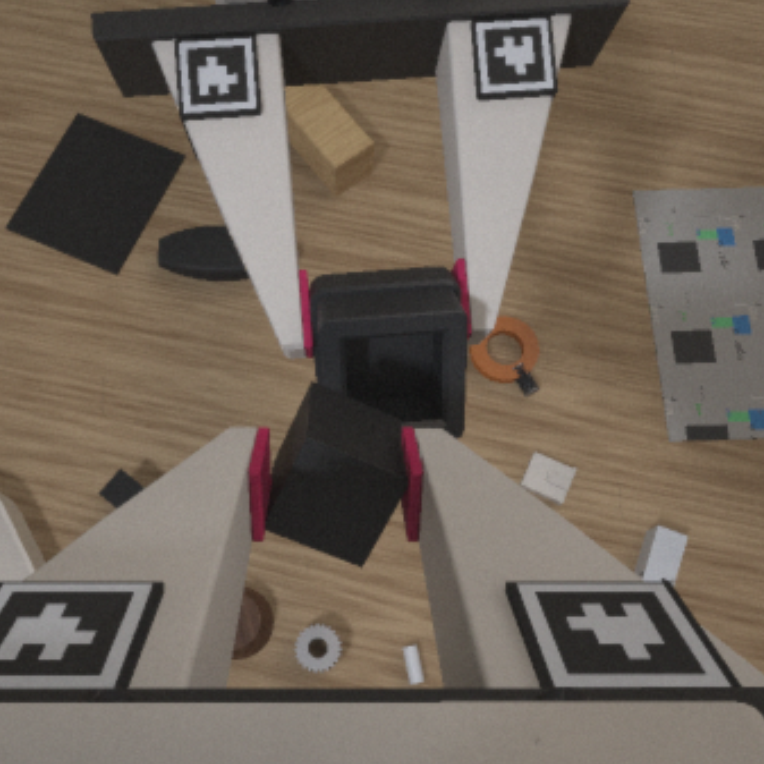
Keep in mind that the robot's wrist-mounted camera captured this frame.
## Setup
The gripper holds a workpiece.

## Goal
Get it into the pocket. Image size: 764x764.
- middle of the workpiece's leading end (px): (335, 440)
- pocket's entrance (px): (395, 383)
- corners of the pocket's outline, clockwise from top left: (344, 342), (443, 335), (442, 422), (349, 429)
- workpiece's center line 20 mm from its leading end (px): (335, 492)
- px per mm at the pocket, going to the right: 5.0
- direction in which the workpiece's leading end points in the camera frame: [-0.01, -0.44, 0.90]
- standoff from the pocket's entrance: 17 mm
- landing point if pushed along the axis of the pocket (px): (331, 397)
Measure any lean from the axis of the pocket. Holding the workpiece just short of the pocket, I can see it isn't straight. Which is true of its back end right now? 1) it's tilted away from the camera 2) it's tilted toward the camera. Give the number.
2
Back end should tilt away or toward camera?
away
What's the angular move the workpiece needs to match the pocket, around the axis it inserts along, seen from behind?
28 degrees counterclockwise
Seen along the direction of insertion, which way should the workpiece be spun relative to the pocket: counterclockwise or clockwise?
It should be spun counterclockwise.
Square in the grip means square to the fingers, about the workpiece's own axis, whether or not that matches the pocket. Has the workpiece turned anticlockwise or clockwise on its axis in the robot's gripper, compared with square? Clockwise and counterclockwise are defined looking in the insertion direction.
clockwise
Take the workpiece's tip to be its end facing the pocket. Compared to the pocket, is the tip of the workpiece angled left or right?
Right.
